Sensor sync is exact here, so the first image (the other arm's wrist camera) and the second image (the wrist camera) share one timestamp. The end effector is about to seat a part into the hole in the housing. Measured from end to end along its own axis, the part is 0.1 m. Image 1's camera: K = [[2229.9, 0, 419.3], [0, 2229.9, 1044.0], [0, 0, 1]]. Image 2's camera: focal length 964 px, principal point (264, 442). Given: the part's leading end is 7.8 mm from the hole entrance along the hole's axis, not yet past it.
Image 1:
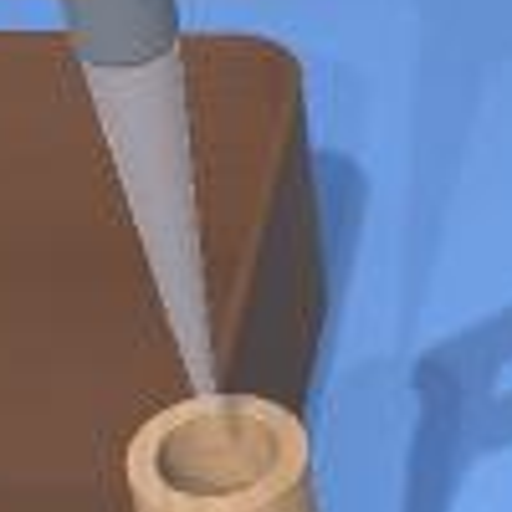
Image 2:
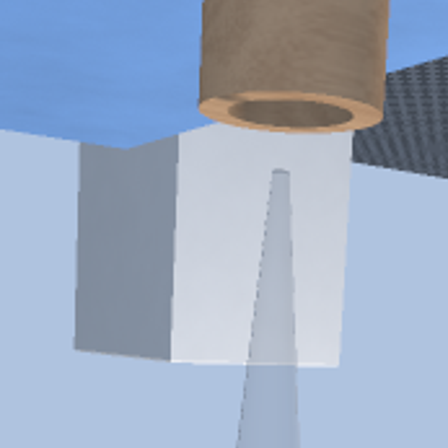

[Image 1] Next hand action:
It's lined up and straight, so push it straight in.
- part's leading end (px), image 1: (208, 405)
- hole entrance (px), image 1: (217, 454)
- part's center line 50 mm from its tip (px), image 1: (134, 73)
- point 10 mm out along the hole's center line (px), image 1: (206, 396)
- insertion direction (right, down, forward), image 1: [0.06, 0.57, 0.82]
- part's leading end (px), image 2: (281, 171)
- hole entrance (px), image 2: (290, 114)
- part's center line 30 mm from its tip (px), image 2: (271, 385)
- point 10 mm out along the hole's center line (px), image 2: (286, 188)
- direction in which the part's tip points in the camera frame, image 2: [0.05, -0.99, -0.16]
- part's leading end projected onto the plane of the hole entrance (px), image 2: (283, 113)
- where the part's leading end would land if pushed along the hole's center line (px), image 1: (215, 449)
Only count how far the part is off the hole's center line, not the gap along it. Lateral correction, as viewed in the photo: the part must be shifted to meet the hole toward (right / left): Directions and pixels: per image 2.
Right
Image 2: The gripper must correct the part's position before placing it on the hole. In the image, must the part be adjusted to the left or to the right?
To the right
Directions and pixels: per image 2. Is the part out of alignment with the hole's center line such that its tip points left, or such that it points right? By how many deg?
0 deg
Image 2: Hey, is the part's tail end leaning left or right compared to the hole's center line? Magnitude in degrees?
0 deg
